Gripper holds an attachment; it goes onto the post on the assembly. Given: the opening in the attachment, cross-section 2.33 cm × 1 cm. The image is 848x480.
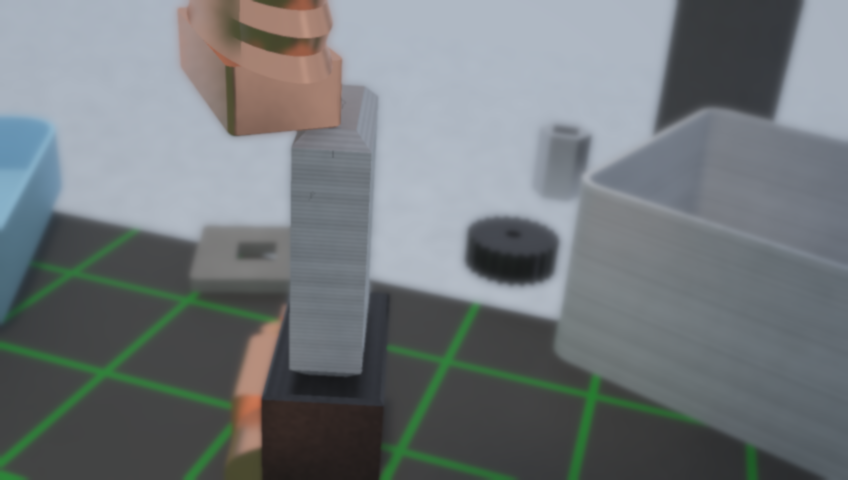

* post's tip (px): (339, 104)
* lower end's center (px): (255, 95)
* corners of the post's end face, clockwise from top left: (325, 82), (365, 85), (356, 130), (309, 127)
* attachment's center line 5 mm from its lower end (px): (254, 56)
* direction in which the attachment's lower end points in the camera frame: [-0.07, 0.88, 0.47]
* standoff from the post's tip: 0.6 mm
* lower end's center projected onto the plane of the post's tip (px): (255, 100)
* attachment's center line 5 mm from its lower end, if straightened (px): (254, 56)
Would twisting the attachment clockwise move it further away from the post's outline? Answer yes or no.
No
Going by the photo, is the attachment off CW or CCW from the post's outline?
It's off 25.5° CCW.
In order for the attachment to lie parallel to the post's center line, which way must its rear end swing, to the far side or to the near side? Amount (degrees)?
1.8° to the far side
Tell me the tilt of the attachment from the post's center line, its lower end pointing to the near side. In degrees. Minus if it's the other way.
-1.8
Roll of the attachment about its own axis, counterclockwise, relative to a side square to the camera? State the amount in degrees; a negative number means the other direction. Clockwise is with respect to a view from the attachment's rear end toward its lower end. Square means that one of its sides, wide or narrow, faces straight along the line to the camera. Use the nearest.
15.7
